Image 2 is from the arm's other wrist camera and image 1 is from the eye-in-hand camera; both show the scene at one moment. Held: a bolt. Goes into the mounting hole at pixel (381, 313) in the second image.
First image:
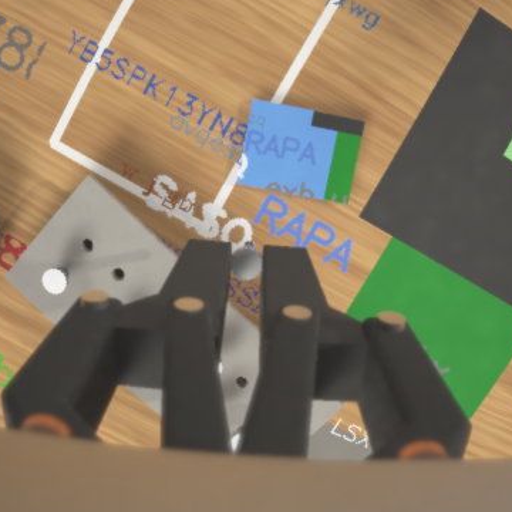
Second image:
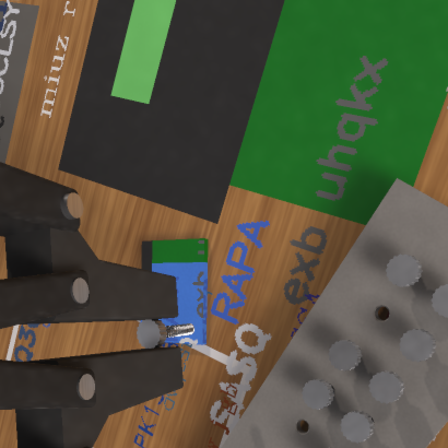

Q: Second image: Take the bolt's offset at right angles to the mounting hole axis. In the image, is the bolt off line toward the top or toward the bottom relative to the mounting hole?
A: Toward the bottom
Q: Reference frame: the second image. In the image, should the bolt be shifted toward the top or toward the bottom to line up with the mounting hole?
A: Toward the top
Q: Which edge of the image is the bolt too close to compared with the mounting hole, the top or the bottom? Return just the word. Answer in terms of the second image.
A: bottom
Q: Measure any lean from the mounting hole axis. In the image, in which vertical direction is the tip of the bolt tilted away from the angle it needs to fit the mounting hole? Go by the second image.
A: Up
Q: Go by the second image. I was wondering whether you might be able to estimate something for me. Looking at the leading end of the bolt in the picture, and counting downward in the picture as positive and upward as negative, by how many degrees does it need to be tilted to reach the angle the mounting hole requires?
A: +2°
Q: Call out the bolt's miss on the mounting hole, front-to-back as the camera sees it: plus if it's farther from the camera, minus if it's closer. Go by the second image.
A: +44.6 mm
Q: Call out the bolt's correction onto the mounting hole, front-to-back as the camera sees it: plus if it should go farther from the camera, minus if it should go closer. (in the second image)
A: -44.6 mm
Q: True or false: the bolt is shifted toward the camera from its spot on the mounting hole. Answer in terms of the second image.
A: False
